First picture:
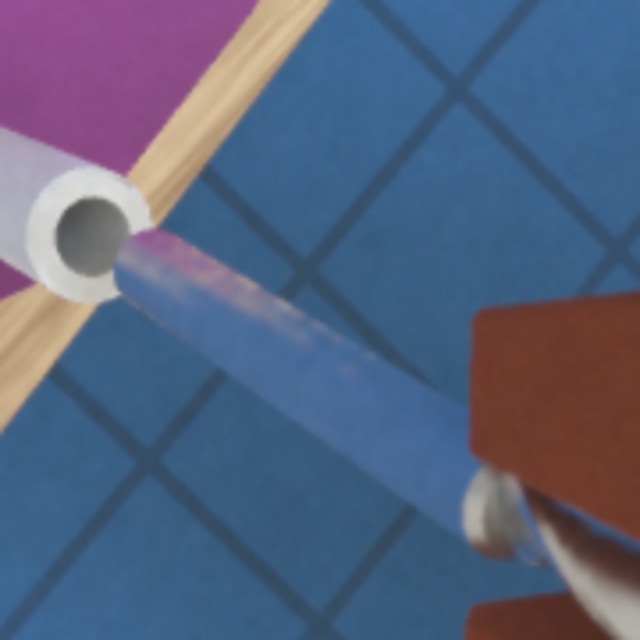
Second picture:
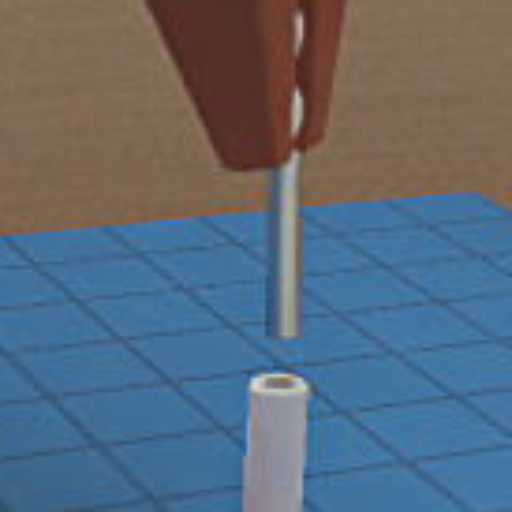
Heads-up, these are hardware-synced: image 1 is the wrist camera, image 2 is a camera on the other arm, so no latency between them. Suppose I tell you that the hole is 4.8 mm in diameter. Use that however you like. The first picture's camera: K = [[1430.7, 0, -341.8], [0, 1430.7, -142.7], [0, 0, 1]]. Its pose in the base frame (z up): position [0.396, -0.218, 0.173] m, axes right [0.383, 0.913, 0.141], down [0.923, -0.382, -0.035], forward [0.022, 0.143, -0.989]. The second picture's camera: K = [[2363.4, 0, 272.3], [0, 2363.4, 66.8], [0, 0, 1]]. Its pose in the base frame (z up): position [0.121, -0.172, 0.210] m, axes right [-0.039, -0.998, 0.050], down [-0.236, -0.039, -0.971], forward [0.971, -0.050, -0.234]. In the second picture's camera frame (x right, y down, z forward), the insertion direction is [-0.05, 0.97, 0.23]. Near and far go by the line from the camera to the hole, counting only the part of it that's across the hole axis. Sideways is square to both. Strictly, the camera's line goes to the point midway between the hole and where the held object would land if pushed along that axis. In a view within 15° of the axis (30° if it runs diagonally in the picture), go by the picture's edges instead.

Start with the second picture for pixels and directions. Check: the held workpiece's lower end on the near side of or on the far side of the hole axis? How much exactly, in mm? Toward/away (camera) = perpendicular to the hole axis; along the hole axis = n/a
far side, 0.1 mm

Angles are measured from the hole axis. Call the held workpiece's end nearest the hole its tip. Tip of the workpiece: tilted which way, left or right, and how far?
2.1° to the right

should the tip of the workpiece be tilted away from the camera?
yes
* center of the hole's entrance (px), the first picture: (93, 236)
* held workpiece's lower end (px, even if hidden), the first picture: (145, 264)
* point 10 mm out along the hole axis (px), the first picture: (175, 279)
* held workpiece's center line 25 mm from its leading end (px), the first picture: (499, 496)
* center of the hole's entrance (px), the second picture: (278, 383)
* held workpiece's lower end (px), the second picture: (281, 337)
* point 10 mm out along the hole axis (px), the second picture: (282, 314)
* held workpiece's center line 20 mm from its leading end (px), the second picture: (283, 194)
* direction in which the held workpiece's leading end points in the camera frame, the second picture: [-0.02, 0.99, 0.10]
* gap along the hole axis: 6.6 mm
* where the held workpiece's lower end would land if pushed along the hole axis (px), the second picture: (279, 382)
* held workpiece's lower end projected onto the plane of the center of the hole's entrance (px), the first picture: (92, 237)
